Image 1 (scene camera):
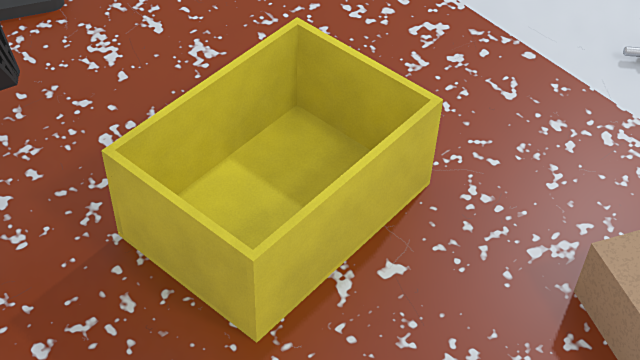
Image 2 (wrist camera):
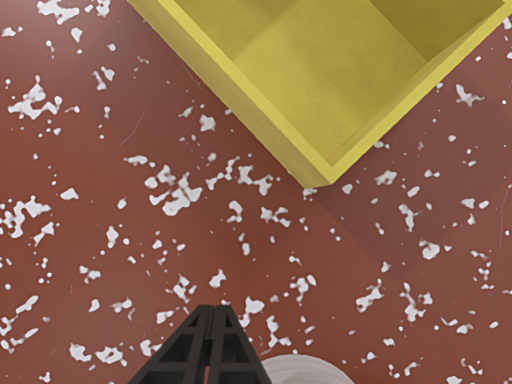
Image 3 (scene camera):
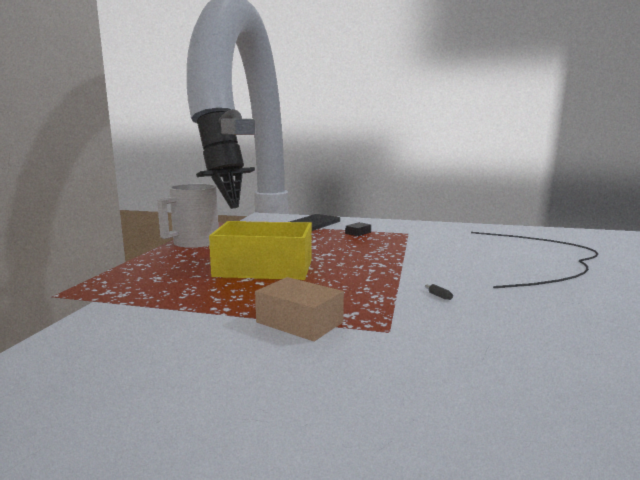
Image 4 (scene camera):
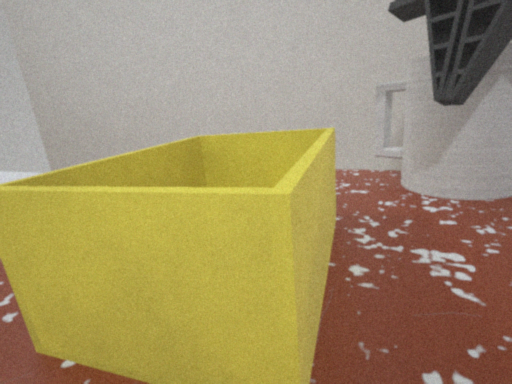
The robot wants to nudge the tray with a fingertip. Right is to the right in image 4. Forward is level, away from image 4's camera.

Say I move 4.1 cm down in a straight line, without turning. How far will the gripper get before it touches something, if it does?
About 2.2 cm
